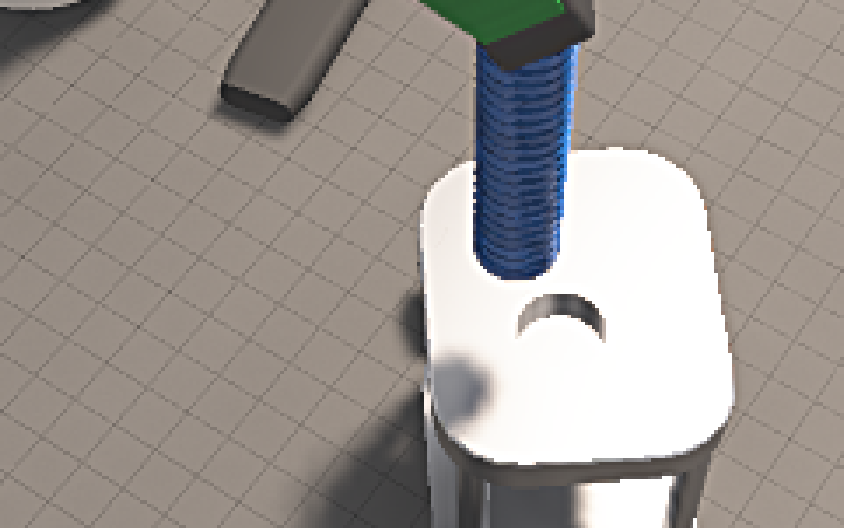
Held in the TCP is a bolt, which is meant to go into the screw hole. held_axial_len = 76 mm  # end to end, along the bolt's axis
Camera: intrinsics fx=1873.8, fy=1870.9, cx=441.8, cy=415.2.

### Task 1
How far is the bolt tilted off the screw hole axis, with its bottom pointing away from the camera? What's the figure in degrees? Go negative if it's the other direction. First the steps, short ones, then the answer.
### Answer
If it were straight, the bolt would be seen about 34° from end-on
It's seen about 35° from end-on
Its rear end leans 35 - 34 = 1° farther from the camera, so its bottom points closer to the camera
Final answer: -1
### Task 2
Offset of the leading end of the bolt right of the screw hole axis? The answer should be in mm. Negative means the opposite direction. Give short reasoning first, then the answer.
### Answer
Bottom at [516, 248], screw hole at [561, 329]
Gap along the axis ≈ 20.6 mm
Pushed straight in, it lands at [512, 329]
Its miss has a component of 49.5 px left
Scale that way ≈ 7.0 px/mm
Offset = 49.5 / 7.0 = 7.1 mm
Final answer: -7.1
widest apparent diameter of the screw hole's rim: 91 px
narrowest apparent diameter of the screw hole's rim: 77 px
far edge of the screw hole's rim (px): [564, 291]
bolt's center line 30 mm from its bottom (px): [524, 103]
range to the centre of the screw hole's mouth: 26.9 cm
